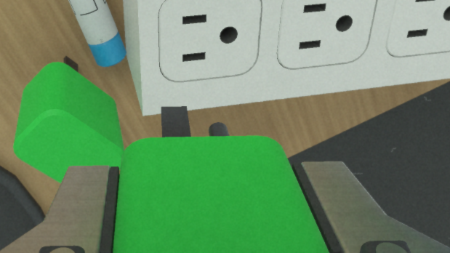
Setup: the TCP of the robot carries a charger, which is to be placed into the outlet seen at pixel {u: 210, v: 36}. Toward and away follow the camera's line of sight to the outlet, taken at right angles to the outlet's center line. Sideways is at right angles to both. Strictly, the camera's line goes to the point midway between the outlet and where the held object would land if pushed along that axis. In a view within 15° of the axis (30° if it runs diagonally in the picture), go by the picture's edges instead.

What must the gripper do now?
Tilt the charger's rear end 7.9 degrees right and 5.3 degrees farther from the camera, pivoting on its leading end. Shift the charger 16.5 mm right and 3.0 mm closer to the camera. Then push it straight in.

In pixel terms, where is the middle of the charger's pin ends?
[194, 129]

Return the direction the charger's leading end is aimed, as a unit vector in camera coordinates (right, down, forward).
[0.00, -0.41, 0.91]

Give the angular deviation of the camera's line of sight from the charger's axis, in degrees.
35.5 degrees

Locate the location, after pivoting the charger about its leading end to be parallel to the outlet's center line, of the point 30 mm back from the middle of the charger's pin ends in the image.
[234, 222]

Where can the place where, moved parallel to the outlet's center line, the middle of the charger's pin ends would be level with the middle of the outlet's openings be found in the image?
[168, 70]
